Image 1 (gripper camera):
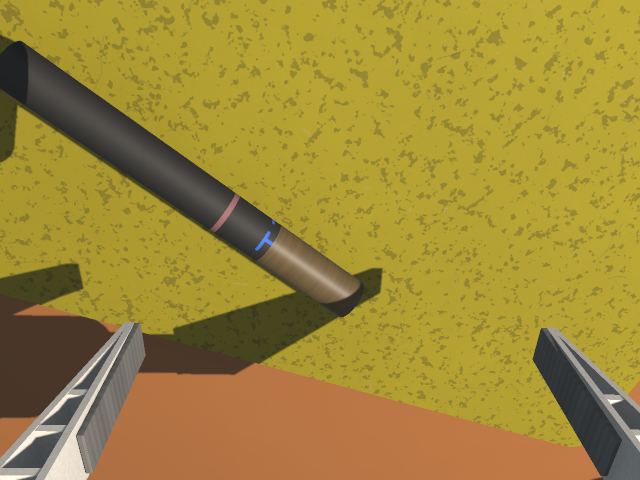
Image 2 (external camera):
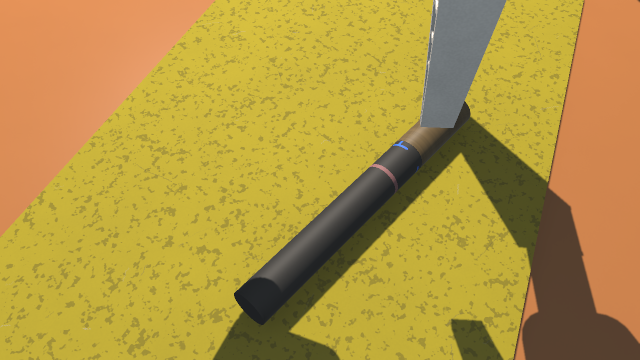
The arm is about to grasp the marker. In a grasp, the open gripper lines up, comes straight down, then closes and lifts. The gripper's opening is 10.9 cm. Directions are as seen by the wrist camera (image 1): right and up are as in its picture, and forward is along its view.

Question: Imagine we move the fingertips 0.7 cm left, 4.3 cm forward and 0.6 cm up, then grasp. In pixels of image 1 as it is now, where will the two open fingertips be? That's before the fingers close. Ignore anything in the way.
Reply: (166, 299) and (468, 304)

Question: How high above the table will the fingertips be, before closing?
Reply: 2.1 cm

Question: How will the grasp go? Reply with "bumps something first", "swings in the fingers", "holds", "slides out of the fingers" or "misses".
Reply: misses

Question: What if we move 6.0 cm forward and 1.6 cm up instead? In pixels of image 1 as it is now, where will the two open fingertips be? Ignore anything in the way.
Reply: (196, 267) and (471, 271)
